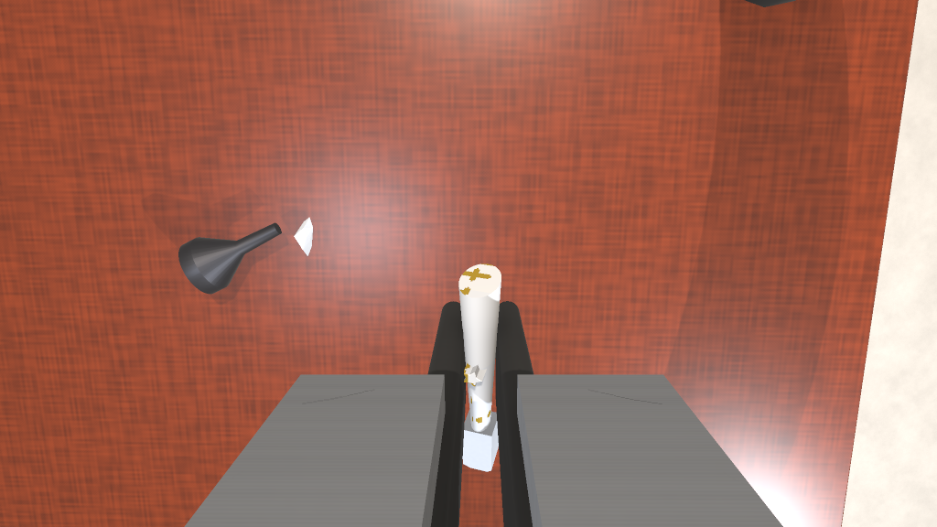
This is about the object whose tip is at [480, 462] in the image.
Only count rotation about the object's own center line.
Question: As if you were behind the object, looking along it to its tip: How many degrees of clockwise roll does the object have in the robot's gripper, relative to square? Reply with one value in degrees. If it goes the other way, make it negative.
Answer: 16
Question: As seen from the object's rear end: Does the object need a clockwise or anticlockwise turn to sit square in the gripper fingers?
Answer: anticlockwise
